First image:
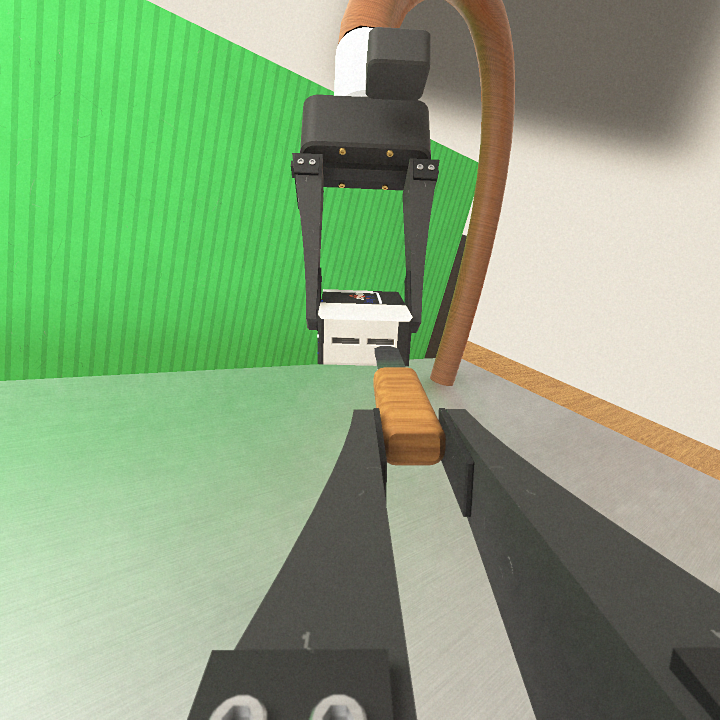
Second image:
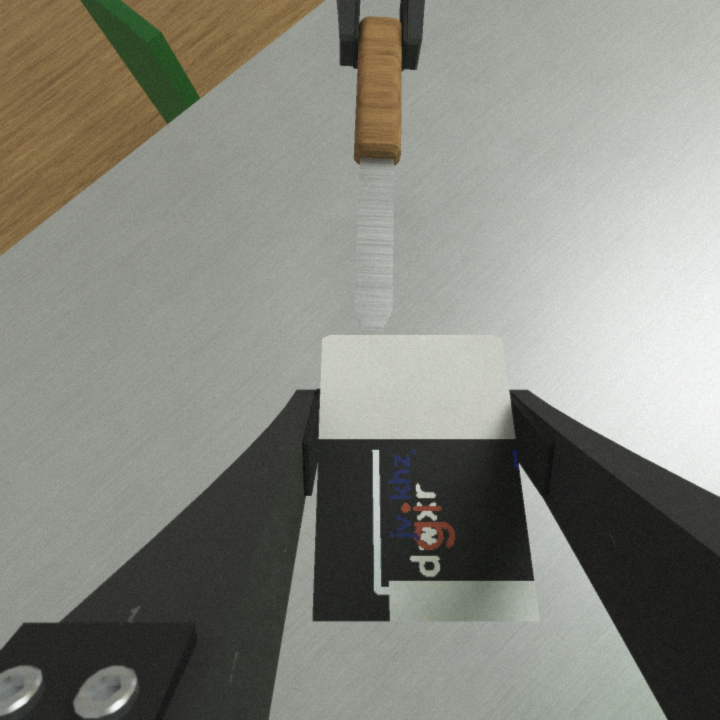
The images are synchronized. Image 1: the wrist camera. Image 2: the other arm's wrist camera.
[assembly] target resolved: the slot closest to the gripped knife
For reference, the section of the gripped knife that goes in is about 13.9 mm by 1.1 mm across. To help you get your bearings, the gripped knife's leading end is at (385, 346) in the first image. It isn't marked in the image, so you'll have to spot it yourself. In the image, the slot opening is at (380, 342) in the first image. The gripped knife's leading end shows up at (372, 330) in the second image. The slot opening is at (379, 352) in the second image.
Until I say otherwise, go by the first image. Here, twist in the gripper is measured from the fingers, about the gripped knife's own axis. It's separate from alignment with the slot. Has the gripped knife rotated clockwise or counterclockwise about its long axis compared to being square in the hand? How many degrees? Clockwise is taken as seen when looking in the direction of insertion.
0 degrees
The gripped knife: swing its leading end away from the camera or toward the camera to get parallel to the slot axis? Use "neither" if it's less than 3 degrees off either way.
toward
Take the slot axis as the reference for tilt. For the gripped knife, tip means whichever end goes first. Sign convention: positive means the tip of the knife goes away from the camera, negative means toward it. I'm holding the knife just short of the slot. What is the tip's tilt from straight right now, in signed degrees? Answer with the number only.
6
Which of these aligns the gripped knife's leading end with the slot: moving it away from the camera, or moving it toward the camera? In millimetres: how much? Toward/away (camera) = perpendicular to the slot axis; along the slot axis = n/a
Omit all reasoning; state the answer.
toward, 0.6 mm
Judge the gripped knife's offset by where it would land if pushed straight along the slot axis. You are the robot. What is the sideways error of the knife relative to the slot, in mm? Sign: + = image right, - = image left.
+2.0 mm
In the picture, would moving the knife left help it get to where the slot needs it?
Yes
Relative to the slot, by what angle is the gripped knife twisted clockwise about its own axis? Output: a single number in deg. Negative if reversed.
-2
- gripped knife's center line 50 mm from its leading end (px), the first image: (391, 367)
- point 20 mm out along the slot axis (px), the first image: (383, 352)
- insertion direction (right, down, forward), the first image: [-0.03, -0.33, 0.94]
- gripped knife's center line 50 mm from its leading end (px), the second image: (375, 211)
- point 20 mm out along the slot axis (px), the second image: (378, 303)
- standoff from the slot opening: 8.6 mm
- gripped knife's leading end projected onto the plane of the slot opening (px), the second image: (373, 352)
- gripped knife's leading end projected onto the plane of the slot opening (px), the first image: (384, 342)
